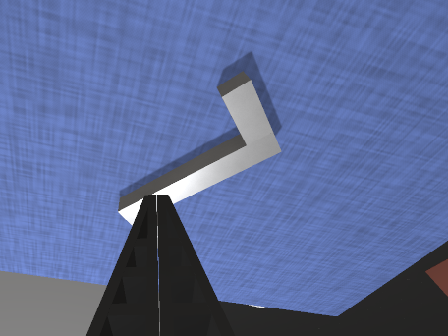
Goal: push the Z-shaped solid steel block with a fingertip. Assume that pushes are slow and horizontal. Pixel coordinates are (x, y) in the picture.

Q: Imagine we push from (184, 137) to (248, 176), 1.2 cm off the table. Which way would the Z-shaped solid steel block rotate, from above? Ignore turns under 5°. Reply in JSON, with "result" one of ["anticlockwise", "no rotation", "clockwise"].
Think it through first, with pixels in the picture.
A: In the picture, it goes mostly right.
The center of mass is at (190, 177).
The push's line passes above the center of mass.
Pushing right, above the center of mass, turns it clockwise.
Answer: {"result": "clockwise"}
